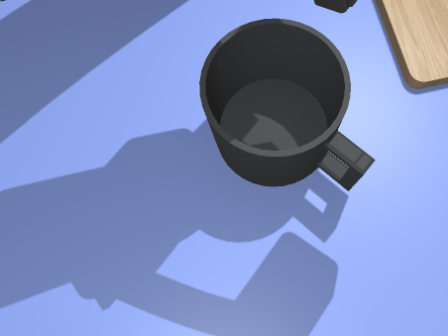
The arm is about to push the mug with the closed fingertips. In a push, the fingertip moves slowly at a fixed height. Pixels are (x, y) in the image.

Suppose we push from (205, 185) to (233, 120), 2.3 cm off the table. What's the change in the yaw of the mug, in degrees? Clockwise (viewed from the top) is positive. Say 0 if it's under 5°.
39
